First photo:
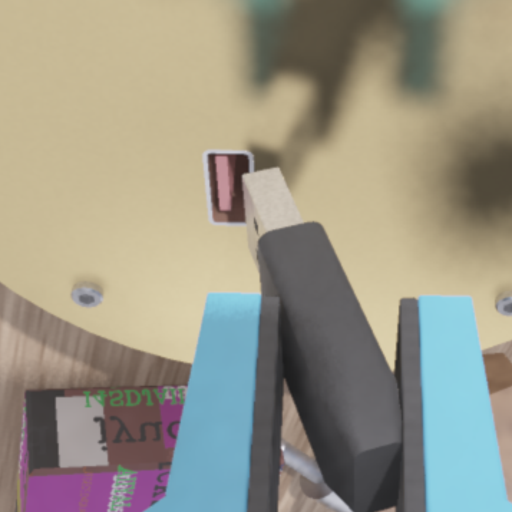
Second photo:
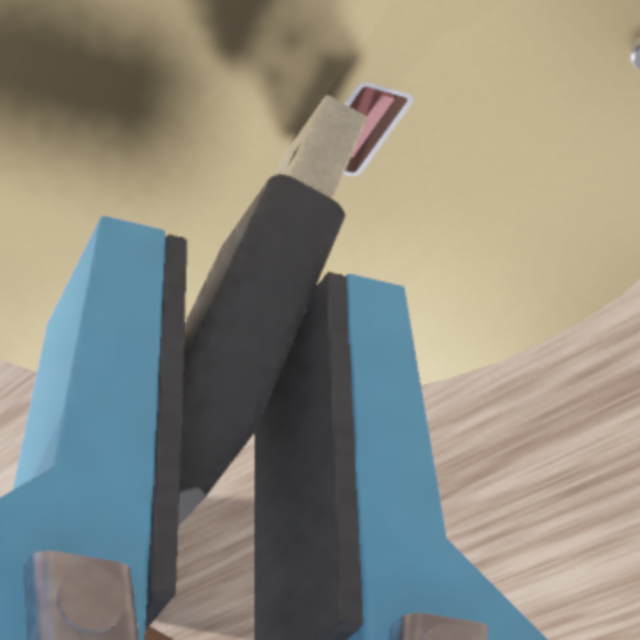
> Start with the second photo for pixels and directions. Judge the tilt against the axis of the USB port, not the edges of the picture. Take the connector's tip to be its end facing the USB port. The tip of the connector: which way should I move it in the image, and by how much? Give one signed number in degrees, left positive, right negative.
20°
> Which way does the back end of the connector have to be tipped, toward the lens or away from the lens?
Away from the lens
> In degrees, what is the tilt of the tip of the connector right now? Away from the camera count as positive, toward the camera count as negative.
+3°
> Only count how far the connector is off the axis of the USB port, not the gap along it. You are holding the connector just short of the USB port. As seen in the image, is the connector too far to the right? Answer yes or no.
No
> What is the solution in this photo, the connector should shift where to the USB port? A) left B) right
B
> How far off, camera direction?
2.2 mm too close to the camera.
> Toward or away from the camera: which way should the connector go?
Away from the camera
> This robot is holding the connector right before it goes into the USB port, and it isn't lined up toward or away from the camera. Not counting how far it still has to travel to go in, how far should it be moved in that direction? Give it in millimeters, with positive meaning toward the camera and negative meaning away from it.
-2.2 mm
